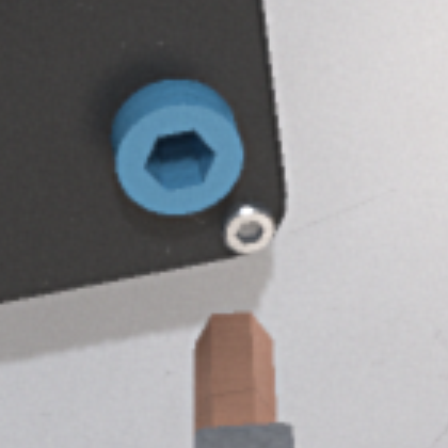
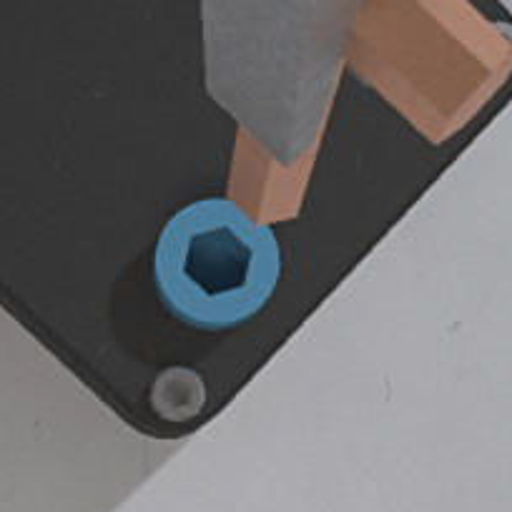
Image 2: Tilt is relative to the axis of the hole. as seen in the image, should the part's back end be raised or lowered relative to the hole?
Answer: it should be lowered.
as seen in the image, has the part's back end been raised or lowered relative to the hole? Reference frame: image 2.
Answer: it's been raised.
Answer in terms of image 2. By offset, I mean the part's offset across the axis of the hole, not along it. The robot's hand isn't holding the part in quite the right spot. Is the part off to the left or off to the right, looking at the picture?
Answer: It's off to the right.
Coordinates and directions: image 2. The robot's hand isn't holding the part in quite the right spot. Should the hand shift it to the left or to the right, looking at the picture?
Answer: It should shift it to the left.
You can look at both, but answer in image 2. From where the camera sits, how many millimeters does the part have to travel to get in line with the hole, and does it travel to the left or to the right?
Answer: 1.1 mm, to the left
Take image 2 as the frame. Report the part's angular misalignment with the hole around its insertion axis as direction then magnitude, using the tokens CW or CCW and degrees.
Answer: CW 4
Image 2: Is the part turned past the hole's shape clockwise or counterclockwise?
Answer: clockwise
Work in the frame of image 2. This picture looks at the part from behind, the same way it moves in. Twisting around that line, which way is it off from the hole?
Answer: Clockwise.
